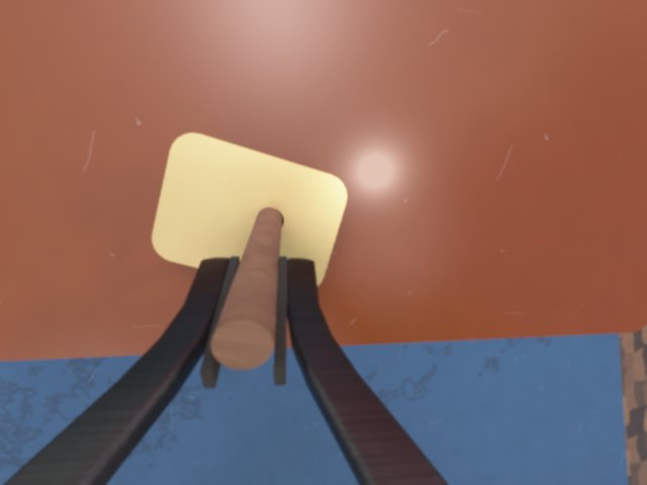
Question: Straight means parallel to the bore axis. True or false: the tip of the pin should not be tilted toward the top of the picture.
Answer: True
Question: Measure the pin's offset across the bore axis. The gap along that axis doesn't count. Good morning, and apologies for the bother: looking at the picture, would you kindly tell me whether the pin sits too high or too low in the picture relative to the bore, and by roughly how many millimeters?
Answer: Too high, by 2.2 mm
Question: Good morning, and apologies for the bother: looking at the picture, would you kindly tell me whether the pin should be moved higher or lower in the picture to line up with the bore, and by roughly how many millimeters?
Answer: Lower, by 2.2 mm
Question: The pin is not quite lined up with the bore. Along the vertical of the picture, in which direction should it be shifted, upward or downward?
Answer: Downward
